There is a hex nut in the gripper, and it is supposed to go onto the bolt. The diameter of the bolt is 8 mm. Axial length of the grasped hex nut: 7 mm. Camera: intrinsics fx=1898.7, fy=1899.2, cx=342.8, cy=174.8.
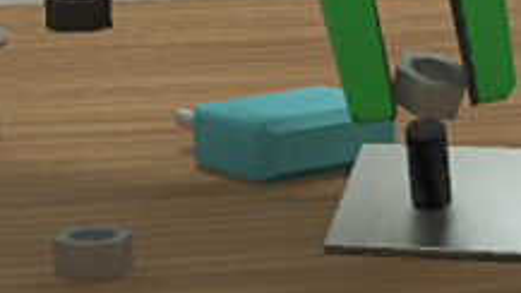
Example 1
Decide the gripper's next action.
Tilt the hex nut's tail end 19 degrees left and 3 degrees closer to the camera, pivoting on its leading end. Shift the hex nut 1.2 mm farther from the camera. Then guide it straight on.
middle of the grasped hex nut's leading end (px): (424, 101)
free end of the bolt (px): (425, 127)
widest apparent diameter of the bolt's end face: 42 px
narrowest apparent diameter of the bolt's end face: 22 px
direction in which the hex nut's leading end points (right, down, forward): [-0.23, 0.84, 0.48]
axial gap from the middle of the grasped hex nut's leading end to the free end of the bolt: 6.3 mm
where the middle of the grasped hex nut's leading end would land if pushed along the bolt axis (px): (427, 131)
